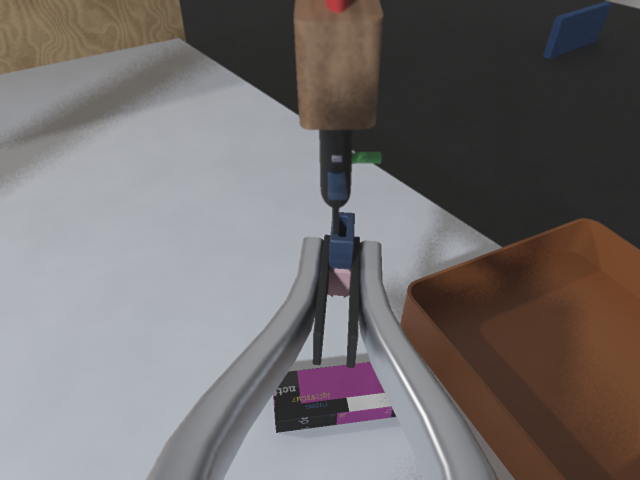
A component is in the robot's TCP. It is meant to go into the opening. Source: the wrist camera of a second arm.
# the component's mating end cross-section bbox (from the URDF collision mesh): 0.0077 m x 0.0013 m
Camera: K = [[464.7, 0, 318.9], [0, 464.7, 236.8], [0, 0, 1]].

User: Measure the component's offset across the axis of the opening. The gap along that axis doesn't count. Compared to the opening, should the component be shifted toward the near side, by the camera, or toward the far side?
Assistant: Toward the far side, 20.9 mm.

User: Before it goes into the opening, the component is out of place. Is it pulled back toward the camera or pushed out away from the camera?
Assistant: Pulled back

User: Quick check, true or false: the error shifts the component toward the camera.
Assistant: True

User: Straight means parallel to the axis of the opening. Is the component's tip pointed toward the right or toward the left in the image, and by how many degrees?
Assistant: Toward the right, 2°

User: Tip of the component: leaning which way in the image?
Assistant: Right

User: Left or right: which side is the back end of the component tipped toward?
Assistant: Left

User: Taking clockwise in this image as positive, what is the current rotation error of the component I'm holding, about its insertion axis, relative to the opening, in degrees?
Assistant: -5°

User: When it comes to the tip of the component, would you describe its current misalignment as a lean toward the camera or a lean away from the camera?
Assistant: Away

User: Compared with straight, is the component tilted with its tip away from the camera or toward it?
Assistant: It's tilted with its tip away from the camera.

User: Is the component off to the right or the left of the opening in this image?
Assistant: The left

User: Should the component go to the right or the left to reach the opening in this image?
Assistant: The right

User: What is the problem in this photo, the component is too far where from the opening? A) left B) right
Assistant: A
